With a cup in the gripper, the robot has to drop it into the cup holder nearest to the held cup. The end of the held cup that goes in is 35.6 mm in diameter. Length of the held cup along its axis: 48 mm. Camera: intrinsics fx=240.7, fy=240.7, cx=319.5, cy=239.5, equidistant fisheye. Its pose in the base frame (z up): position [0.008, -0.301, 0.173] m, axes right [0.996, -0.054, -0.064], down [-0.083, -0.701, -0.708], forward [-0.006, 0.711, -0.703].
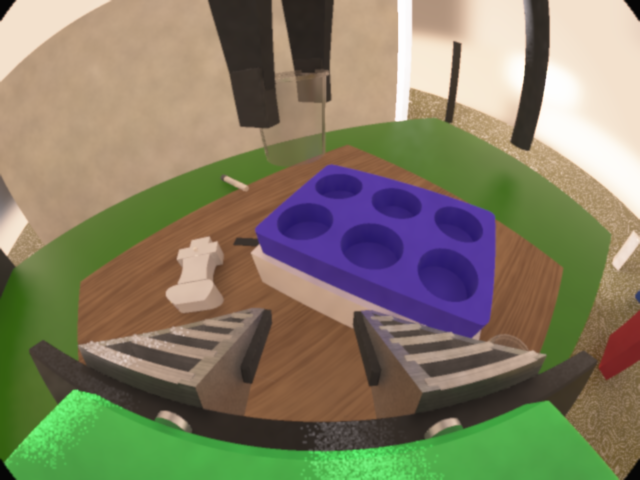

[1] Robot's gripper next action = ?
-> It's lined up and straight, so guide it straight in.
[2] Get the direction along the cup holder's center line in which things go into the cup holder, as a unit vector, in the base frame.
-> [0.00, 0.00, -1.00]
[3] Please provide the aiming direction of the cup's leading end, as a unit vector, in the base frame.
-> [0.00, 0.00, -1.00]
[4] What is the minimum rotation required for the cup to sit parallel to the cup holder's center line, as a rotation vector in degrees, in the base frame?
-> [0, 0, 0]
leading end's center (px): (295, 153)
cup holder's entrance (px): (304, 220)
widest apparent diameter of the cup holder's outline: 57 px
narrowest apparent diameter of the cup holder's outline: 36 px
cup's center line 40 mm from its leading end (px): (288, 88)
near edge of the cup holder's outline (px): (307, 239)
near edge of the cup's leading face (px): (297, 165)
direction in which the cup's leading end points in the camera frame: [0.06, 0.71, 0.70]
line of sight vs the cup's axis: 67°
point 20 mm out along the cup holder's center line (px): (301, 197)
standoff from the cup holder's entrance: 53.2 mm
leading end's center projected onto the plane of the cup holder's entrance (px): (304, 220)
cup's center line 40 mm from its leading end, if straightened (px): (288, 88)
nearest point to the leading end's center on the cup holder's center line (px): (295, 153)
